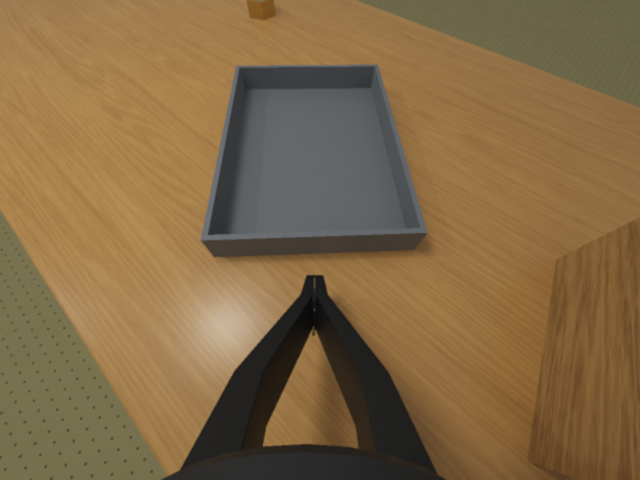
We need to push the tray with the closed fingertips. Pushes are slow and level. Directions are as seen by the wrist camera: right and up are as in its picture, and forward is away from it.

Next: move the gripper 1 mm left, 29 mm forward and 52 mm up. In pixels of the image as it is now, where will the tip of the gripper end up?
[313, 211]

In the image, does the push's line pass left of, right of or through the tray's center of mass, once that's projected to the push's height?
Through it

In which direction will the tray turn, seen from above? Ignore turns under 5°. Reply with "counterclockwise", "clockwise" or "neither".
neither

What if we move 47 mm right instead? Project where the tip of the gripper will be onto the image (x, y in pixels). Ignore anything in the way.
[391, 291]

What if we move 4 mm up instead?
[314, 284]

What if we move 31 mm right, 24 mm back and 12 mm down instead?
[373, 322]
